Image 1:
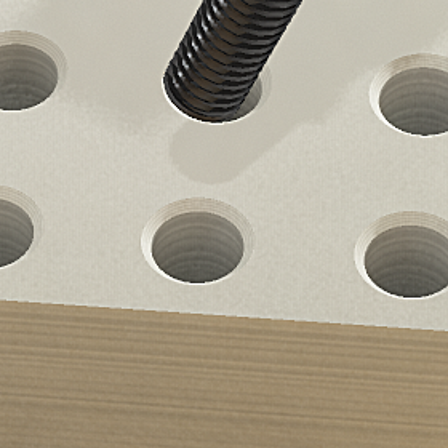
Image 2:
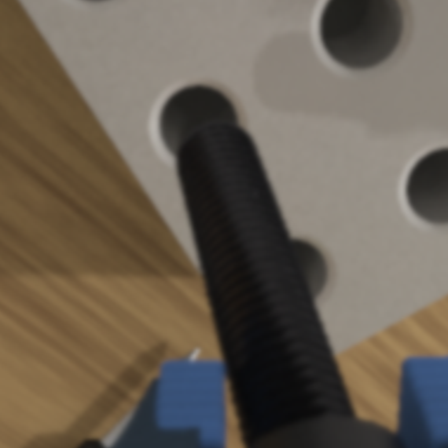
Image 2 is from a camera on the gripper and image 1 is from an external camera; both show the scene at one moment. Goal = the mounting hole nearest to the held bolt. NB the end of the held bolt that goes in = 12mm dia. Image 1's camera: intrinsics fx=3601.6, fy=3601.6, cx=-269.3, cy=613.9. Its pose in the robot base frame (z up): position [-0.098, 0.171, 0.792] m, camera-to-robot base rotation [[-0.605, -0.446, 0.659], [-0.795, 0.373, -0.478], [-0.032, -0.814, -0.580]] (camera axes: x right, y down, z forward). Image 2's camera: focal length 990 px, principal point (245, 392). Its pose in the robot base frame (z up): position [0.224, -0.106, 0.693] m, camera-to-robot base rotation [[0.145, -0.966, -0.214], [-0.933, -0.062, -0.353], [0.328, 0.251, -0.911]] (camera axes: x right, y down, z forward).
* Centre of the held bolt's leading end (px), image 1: (201, 90)
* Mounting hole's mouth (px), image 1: (197, 240)
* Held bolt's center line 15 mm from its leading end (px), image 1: (239, 23)
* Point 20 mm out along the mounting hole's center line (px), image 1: (198, 149)
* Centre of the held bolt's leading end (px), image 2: (216, 157)
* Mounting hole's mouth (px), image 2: (198, 128)
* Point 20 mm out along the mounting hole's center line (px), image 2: (196, 156)
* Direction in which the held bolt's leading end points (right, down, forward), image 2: [-0.18, -0.68, 0.71]
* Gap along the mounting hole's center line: 28.6 mm
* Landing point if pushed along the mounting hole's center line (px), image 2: (216, 116)
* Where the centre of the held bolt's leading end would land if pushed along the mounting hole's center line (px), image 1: (199, 222)
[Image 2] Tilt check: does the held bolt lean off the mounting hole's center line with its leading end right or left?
Left
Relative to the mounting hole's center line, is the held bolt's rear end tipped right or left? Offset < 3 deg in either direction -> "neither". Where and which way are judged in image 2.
Right
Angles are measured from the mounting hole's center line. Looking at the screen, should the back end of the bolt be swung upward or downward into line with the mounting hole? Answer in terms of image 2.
upward
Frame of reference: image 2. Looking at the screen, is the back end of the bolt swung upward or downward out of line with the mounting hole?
downward
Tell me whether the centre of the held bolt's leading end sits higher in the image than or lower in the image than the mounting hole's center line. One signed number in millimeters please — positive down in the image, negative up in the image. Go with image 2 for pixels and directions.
-1.8
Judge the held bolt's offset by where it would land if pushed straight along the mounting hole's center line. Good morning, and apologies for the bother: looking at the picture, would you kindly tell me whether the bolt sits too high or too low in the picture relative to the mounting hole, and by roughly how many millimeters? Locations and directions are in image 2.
Too high, by 1.8 mm
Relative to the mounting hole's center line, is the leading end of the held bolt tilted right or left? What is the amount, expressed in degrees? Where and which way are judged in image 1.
Left, 19 deg
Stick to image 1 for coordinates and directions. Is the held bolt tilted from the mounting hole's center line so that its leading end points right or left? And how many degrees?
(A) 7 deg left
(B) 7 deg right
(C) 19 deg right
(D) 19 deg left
D
